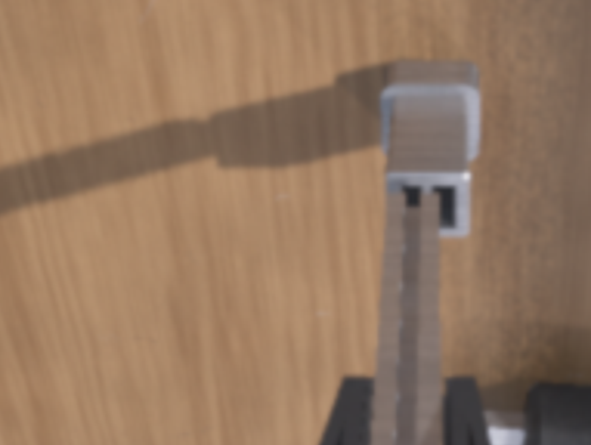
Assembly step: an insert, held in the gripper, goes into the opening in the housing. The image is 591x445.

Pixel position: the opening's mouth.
[427, 206]
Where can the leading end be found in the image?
[413, 209]
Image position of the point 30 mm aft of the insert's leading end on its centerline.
[408, 393]
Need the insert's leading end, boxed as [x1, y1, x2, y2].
[390, 193, 436, 225]
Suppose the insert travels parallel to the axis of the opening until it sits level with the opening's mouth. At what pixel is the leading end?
[414, 192]
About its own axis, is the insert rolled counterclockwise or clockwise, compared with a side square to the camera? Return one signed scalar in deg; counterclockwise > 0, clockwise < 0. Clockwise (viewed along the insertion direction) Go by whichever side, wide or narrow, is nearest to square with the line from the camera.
2
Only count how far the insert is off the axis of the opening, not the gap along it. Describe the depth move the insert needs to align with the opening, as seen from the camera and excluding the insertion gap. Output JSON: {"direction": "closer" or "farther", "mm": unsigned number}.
{"direction": "farther", "mm": 2.9}
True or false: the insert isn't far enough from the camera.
True
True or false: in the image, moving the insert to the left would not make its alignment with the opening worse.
False
